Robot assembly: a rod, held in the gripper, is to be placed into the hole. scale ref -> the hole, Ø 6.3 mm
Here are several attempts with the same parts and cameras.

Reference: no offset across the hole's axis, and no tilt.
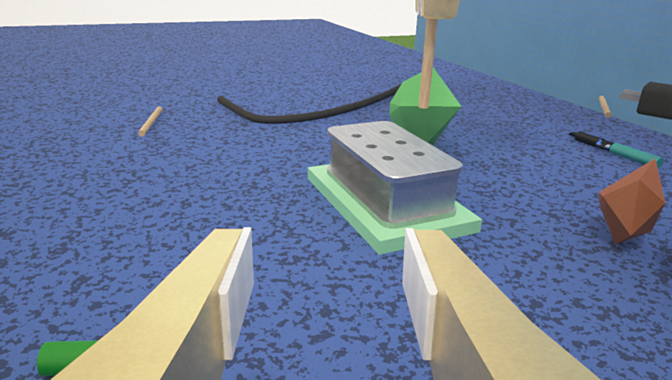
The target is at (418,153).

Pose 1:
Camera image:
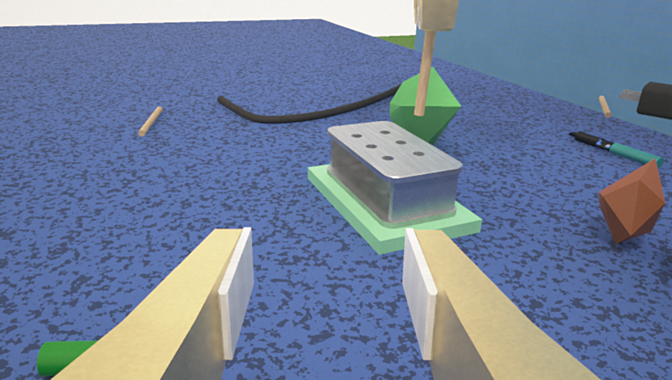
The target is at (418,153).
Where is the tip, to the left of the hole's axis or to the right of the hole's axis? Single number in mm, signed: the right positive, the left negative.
-2
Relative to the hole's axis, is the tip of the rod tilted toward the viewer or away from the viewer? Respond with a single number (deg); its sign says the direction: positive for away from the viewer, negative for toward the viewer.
-1
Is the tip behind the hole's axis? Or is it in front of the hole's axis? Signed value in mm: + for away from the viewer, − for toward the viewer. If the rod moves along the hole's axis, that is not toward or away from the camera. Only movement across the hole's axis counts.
8
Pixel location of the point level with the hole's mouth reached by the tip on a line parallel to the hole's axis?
(415,148)
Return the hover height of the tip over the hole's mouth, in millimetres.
19

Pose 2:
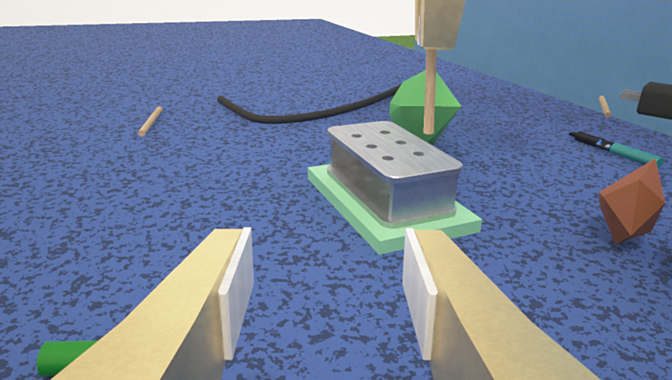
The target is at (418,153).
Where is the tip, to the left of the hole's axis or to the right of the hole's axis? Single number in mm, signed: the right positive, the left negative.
4
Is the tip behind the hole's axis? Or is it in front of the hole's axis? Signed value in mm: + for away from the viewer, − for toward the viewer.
1
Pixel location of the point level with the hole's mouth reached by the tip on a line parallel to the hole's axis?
(426,153)
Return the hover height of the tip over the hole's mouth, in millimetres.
12

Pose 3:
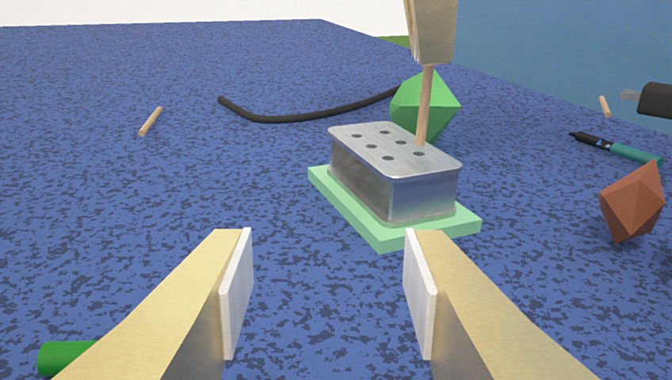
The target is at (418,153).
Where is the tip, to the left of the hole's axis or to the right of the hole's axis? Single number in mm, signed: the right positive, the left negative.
0
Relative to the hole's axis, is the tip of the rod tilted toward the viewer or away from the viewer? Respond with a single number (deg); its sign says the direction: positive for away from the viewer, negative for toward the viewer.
3
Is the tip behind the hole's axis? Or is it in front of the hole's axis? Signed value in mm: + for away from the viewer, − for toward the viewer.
0
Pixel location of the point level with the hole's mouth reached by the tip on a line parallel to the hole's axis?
(418,153)
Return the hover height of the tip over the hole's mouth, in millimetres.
5

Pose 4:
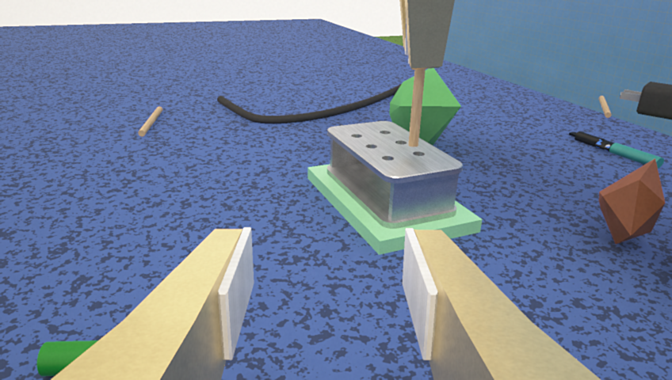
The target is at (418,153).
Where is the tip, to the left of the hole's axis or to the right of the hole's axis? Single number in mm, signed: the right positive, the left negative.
-3
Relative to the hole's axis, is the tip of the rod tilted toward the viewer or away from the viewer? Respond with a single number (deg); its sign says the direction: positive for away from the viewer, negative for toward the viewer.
-1
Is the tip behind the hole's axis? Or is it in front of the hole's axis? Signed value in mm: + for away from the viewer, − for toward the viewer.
-1
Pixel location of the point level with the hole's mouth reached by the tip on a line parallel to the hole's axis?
(412,153)
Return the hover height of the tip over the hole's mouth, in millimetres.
5

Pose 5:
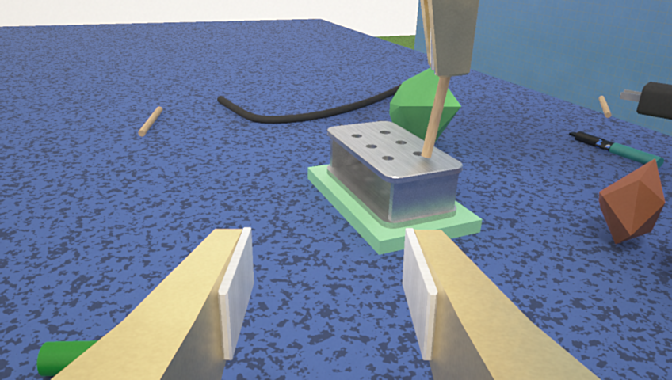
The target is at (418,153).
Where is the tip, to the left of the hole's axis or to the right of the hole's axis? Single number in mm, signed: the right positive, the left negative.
4
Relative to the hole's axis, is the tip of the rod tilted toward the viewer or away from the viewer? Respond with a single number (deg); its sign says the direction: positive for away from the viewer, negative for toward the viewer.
-4
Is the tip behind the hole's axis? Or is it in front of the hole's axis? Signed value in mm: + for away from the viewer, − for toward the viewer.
-7
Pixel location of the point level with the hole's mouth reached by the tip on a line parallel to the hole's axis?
(425,159)
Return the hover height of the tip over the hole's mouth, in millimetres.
2
